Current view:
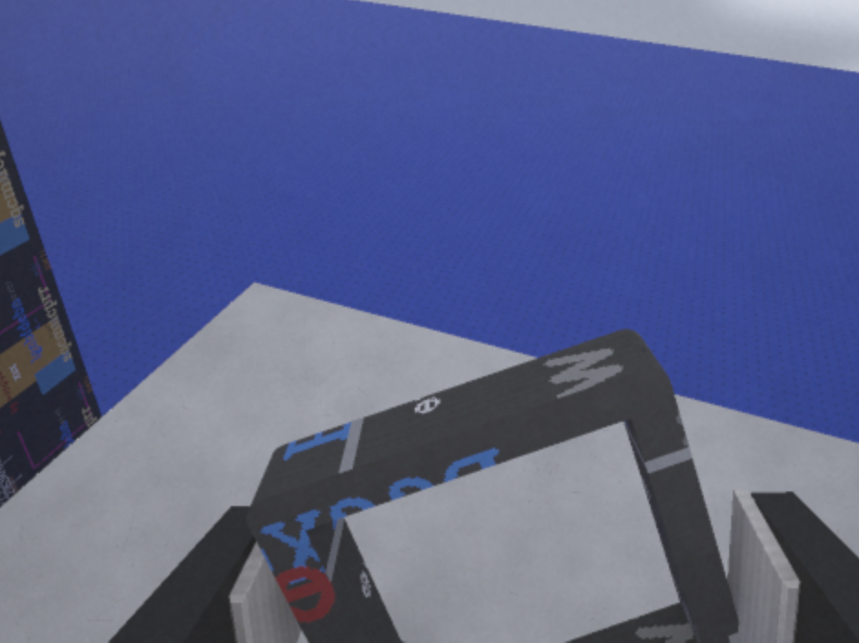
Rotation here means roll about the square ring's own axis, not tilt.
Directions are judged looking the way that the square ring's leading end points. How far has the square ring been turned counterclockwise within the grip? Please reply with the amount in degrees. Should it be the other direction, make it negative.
17
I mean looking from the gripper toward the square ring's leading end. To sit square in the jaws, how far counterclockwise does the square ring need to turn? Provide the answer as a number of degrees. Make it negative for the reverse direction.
-17
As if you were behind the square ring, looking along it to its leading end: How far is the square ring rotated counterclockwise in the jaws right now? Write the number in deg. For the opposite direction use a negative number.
17
